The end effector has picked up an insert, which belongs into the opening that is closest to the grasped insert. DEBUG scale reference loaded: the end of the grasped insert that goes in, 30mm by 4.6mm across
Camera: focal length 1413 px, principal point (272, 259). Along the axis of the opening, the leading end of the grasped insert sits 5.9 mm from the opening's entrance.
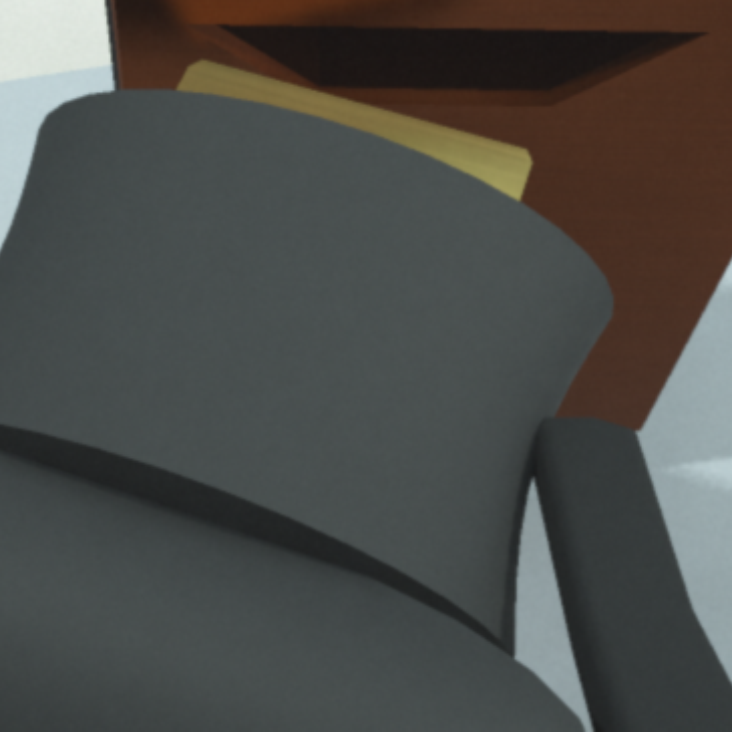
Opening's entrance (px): (439, 67)
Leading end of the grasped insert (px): (359, 120)
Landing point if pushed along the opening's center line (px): (357, 67)
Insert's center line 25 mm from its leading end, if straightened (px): (370, 379)

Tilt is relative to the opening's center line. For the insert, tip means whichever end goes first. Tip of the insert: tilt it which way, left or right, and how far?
19.8° to the left

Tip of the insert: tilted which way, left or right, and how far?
19.8° to the right

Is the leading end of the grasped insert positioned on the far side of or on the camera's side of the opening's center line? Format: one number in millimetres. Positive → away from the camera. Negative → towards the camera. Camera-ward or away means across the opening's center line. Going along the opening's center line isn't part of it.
-0.9

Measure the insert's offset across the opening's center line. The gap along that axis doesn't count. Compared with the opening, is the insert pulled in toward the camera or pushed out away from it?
Pulled in

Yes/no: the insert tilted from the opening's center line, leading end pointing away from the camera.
Yes

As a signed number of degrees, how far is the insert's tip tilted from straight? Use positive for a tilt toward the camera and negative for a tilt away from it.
-2.9°

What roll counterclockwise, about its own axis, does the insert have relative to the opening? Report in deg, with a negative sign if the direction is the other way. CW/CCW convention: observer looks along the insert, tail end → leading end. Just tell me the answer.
1.3

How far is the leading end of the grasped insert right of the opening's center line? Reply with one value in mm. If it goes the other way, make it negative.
-7.2

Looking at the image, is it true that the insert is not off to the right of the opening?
Yes
